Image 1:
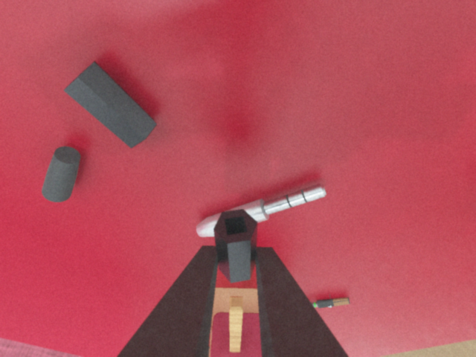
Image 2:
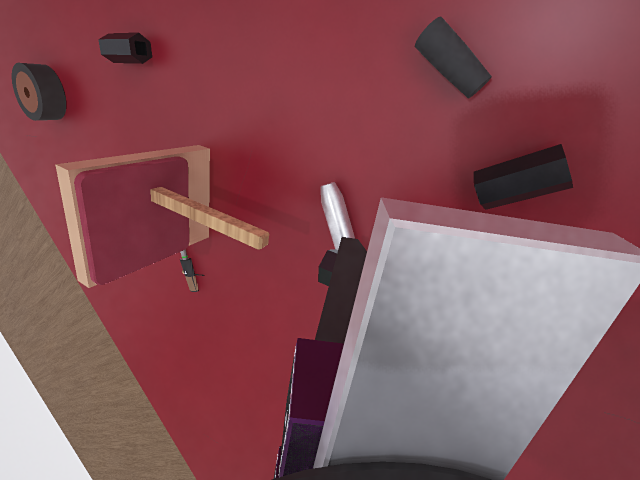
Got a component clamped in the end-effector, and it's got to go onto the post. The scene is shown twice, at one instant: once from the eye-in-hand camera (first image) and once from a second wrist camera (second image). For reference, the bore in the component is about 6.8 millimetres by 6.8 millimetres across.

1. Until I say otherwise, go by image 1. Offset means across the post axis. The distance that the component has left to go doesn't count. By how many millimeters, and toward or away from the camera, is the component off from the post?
2.6 mm away from the camera.

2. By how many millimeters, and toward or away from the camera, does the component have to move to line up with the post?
2.6 mm toward the camera.

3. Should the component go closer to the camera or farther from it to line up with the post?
Closer

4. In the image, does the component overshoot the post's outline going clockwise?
No.

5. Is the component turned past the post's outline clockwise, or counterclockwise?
counterclockwise

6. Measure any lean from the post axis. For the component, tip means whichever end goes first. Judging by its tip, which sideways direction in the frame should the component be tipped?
Left

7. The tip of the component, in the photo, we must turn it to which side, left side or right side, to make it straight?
left

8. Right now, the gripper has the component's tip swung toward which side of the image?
Right
